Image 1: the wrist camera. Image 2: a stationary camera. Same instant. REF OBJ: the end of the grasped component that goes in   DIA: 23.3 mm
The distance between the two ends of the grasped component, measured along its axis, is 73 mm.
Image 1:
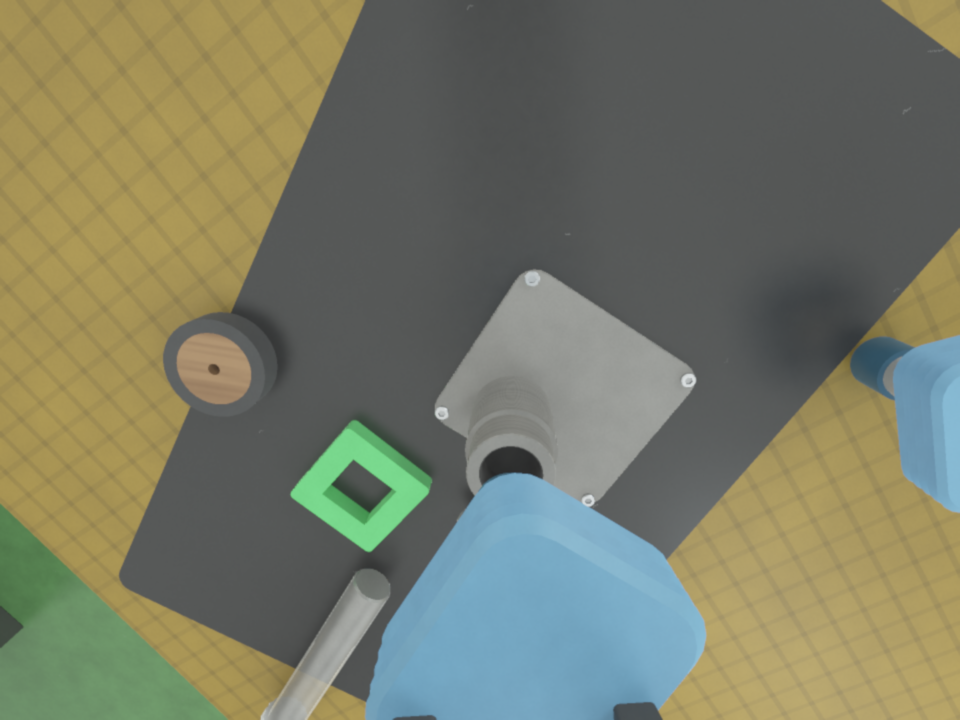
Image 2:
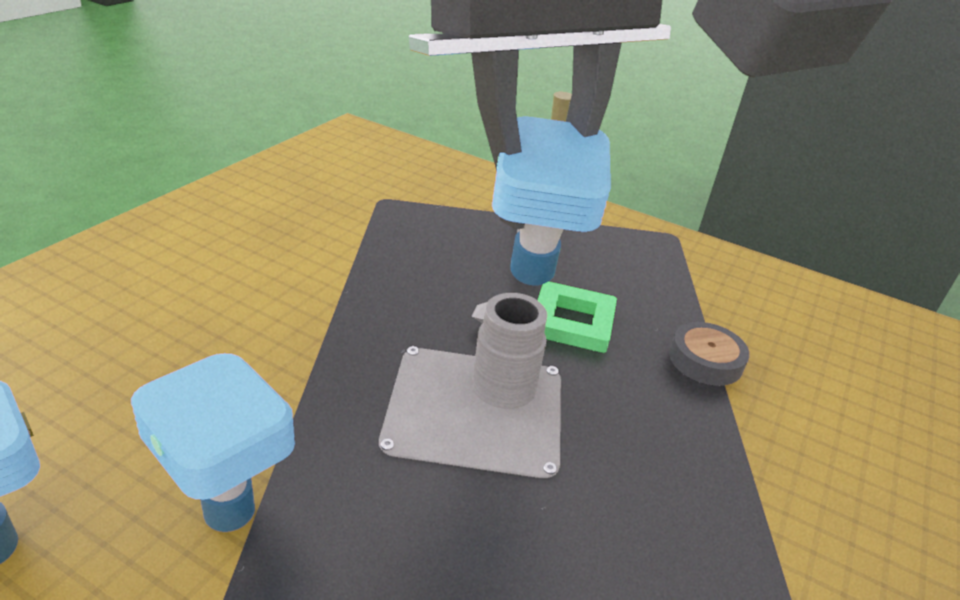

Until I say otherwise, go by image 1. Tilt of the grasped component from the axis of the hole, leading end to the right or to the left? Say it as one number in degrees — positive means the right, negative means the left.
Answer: -4
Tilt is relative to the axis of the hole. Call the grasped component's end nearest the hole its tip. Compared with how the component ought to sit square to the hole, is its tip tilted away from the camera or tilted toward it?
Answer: Away from the camera
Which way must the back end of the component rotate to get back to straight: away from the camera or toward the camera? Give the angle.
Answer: Away from the camera, 8°
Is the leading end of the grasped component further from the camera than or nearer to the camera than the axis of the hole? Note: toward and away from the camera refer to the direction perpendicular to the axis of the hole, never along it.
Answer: nearer
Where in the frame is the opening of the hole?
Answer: [510, 474]
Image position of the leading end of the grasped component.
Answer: [510, 505]
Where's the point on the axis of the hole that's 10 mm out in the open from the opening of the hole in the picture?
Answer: [510, 489]
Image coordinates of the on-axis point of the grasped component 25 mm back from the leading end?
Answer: [515, 547]
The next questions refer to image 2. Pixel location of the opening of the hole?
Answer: [516, 310]
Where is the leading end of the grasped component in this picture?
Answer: [532, 270]
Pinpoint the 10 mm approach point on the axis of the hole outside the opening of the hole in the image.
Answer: [519, 296]
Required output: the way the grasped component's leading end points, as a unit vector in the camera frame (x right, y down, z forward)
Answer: [-0.10, 0.70, 0.70]
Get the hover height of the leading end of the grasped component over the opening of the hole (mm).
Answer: 32
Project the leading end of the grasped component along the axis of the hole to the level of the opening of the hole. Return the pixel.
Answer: [523, 319]
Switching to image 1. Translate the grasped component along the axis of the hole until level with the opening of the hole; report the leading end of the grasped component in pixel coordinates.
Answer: [510, 456]
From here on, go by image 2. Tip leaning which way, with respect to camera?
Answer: Away from the camera.
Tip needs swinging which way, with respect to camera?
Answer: Toward the camera.
